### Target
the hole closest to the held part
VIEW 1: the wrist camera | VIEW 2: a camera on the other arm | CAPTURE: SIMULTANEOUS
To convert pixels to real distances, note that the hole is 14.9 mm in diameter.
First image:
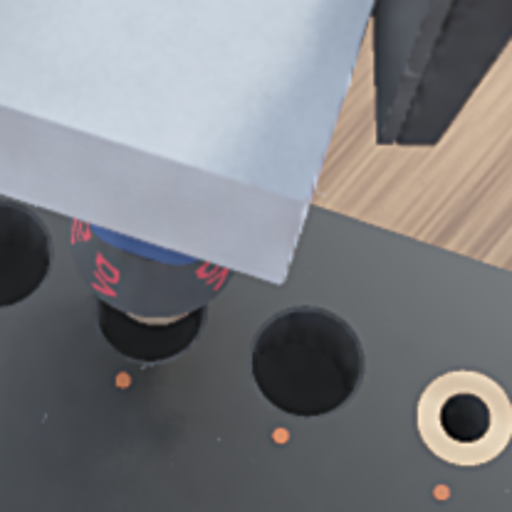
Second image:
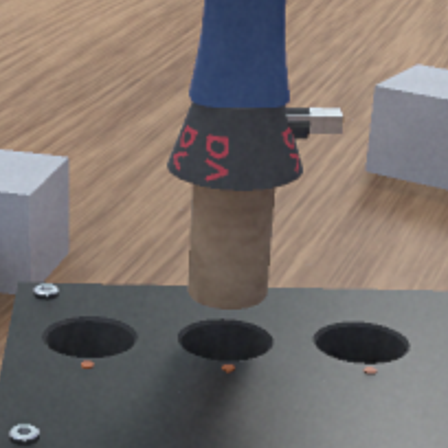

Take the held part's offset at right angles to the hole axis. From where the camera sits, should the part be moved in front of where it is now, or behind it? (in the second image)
in front

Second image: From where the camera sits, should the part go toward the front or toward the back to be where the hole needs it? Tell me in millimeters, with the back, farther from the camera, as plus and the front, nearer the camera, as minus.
-3 mm

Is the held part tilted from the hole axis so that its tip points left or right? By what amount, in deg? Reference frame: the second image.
0.0 deg
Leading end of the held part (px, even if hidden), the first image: (157, 277)
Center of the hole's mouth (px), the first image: (150, 308)
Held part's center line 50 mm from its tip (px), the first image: (156, 159)
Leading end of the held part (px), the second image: (227, 293)
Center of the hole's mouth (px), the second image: (225, 339)
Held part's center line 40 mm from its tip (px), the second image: (241, 51)
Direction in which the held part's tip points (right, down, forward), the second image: [-0.01, 0.85, 0.52]
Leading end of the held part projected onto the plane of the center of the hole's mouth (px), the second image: (225, 332)
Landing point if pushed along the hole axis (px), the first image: (157, 290)
